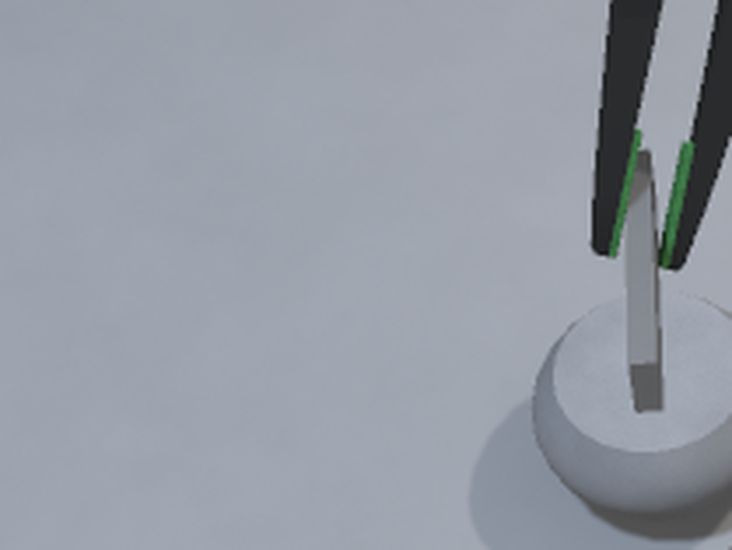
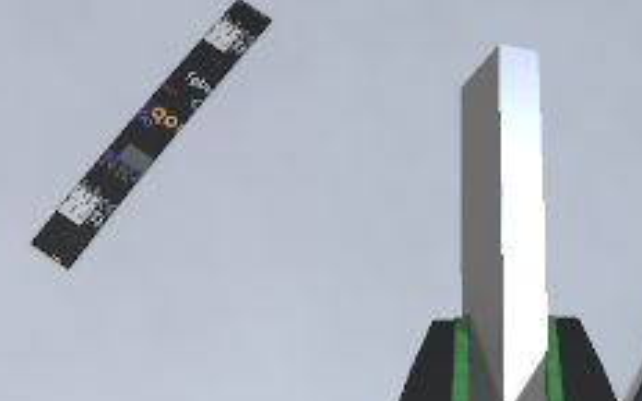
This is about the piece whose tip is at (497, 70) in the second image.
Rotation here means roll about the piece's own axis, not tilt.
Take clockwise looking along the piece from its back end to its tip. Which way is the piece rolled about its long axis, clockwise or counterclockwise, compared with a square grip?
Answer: clockwise
